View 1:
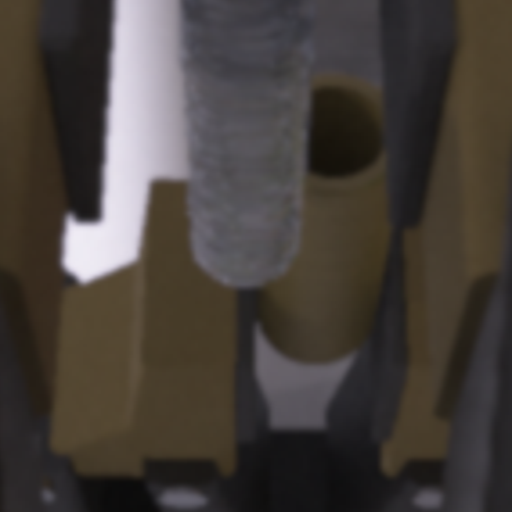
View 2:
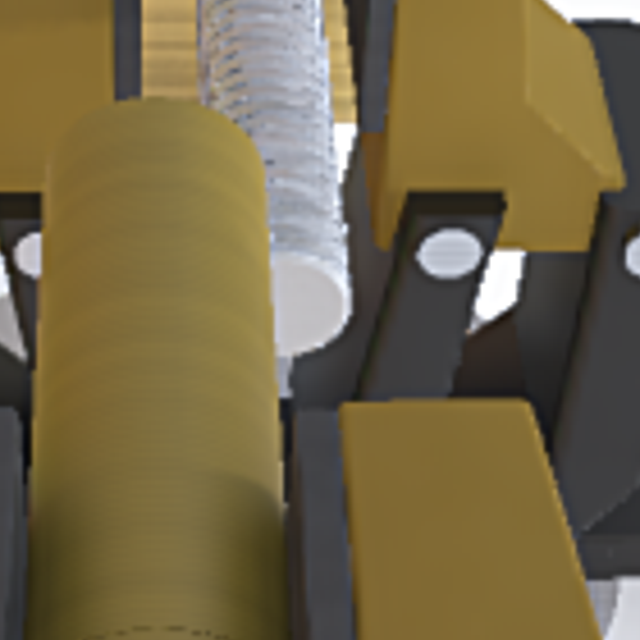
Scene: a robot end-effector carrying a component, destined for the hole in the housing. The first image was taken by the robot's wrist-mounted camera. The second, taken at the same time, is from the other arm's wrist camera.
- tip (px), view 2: (279, 309)
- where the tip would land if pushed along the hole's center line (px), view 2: (279, 311)
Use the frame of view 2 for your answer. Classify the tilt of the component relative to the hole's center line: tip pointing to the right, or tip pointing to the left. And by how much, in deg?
0 degrees
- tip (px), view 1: (245, 241)
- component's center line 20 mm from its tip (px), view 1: (247, 106)
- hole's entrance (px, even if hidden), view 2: (155, 177)
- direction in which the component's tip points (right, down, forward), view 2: [-0.01, 0.73, -0.68]
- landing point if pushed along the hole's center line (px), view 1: (245, 241)
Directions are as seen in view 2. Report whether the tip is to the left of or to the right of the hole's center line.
right
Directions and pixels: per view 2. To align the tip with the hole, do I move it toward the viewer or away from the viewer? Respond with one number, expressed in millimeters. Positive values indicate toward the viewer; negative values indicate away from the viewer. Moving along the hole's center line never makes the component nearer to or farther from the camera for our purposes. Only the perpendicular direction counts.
9.8
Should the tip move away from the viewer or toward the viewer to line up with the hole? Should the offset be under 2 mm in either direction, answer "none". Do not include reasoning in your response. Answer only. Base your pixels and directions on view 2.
toward
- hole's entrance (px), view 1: (333, 131)
